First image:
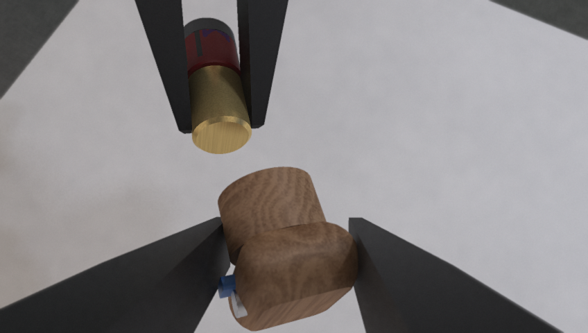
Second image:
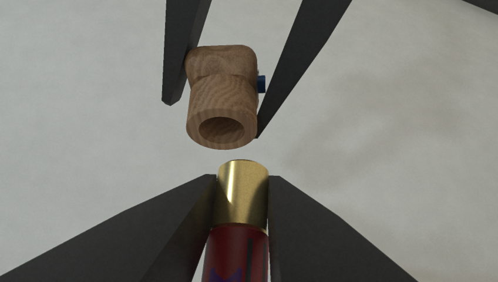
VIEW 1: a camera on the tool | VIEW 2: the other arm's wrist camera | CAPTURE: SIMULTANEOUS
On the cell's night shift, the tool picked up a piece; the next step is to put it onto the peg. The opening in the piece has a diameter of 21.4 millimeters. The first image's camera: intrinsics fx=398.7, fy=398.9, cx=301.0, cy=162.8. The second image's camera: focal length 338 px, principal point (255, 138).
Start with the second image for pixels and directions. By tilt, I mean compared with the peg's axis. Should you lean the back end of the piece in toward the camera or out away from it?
toward
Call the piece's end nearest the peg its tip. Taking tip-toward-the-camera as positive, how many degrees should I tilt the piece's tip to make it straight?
-2 degrees
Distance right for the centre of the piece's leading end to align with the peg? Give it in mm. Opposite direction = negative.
11.4
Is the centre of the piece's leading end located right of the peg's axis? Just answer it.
no
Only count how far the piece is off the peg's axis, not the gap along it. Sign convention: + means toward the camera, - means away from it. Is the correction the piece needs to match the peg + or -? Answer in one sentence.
The correction is +.
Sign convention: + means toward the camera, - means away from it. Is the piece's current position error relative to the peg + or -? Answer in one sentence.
The error is -.
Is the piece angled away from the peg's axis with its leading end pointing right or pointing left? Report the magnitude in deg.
right, 4 degrees
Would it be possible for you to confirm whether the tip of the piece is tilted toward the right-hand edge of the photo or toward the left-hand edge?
It is tilted toward the right-hand edge.
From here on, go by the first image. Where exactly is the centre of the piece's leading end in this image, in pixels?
(265, 192)
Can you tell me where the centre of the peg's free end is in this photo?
(223, 138)
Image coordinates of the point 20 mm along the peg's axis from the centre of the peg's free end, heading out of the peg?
(230, 186)
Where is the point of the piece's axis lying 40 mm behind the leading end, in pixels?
(299, 309)
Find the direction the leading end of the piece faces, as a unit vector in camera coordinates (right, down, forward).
[-0.29, -0.83, 0.48]
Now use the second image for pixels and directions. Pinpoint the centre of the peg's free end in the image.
(243, 169)
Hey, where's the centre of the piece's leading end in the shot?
(221, 131)
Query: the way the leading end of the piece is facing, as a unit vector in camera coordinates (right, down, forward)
[0.01, 0.82, -0.57]
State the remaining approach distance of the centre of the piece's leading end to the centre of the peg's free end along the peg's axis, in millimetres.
21.5 mm
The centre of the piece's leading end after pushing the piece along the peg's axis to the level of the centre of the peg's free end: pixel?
(216, 172)
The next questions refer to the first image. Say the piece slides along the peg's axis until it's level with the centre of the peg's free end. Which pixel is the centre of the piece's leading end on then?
(254, 143)
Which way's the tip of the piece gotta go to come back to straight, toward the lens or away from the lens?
Away
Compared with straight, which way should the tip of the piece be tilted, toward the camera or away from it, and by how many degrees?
Away from the camera, 3°
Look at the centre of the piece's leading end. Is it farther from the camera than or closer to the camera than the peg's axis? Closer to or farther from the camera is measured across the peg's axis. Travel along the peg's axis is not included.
farther
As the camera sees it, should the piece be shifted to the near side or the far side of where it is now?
the near side
